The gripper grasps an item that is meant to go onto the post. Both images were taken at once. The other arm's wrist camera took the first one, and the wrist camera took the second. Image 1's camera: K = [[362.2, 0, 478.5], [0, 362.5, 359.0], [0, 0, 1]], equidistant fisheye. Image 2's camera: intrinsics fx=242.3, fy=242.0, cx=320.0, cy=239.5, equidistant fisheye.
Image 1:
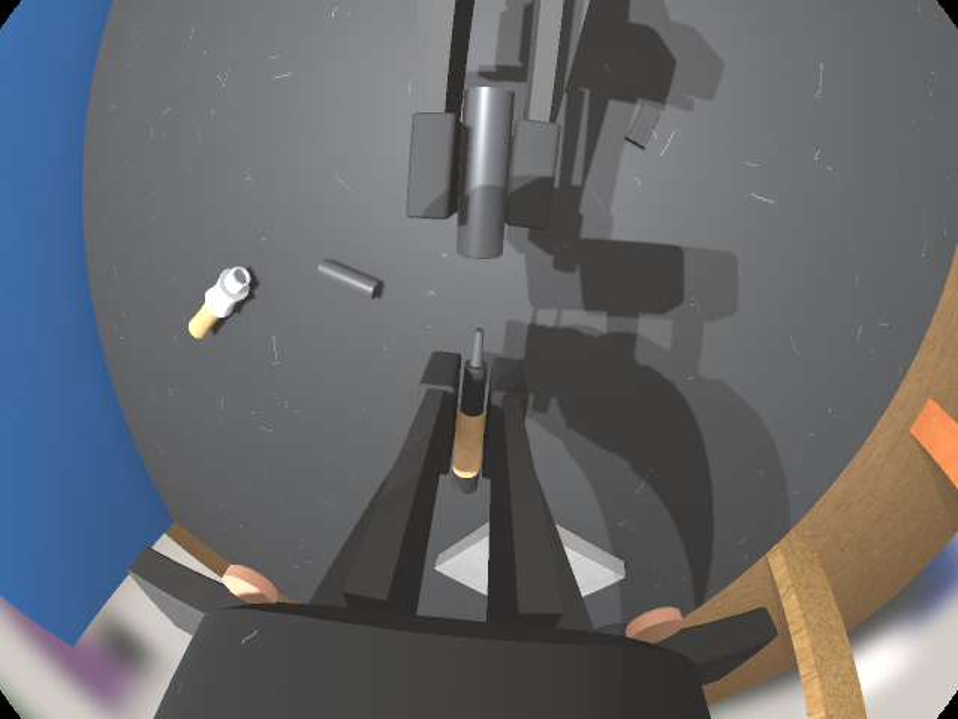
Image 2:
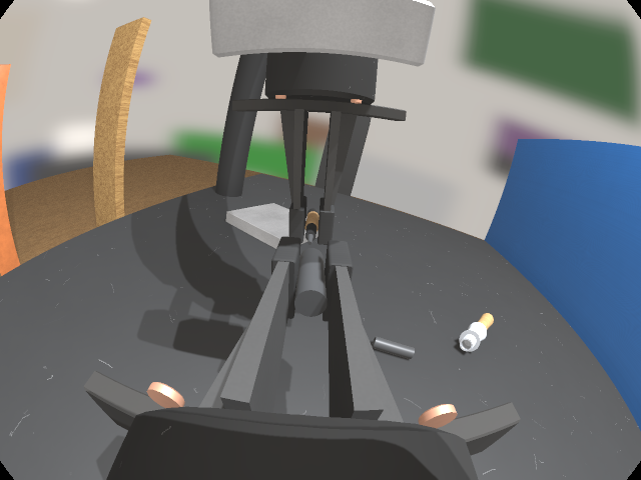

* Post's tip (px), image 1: [479, 329]
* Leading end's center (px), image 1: [479, 253]
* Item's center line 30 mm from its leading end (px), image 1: [487, 121]
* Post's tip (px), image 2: [309, 243]
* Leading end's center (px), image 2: [311, 258]
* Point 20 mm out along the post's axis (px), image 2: [307, 260]
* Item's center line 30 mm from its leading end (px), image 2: [310, 292]
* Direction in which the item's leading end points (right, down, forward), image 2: [-0.03, -0.33, 0.94]
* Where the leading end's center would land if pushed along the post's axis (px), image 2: [313, 242]
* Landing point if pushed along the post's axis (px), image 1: [472, 330]
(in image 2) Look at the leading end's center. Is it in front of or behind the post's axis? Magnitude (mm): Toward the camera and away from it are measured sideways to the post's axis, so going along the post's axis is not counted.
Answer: In front, 0.9 mm
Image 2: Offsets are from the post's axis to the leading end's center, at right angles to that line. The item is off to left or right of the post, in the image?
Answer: Right
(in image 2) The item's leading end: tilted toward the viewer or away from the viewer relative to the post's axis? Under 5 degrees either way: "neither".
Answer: neither
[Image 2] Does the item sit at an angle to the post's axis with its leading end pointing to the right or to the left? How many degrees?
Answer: Left, 2 degrees
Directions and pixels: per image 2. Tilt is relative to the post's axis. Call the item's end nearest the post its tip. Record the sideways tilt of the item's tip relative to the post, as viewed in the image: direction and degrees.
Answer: Left, 2°
